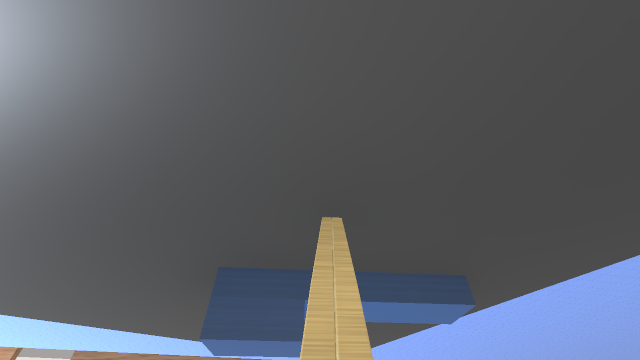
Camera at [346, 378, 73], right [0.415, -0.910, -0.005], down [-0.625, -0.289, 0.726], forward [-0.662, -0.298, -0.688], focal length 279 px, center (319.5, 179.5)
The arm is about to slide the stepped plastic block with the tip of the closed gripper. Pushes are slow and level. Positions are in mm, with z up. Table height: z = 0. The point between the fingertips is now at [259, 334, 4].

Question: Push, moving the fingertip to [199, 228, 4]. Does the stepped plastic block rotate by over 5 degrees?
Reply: Yes

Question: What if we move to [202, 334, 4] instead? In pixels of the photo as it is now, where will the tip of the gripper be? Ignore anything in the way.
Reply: [286, 274]
